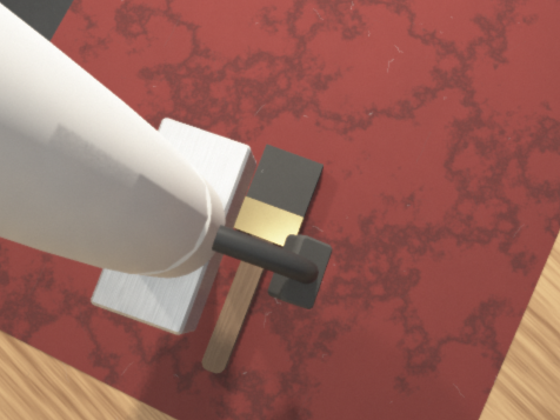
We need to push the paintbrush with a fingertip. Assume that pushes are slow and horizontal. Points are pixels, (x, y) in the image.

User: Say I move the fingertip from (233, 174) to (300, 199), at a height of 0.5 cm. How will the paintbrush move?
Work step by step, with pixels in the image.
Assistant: In the image, it goes mostly right.
The center of mass is at (263, 238).
The push's line passes above the center of mass.
Pushing right, above the center of mass, turns it clockwise.
Answer: It slides, and turns clockwise by about 25° (seen from above).
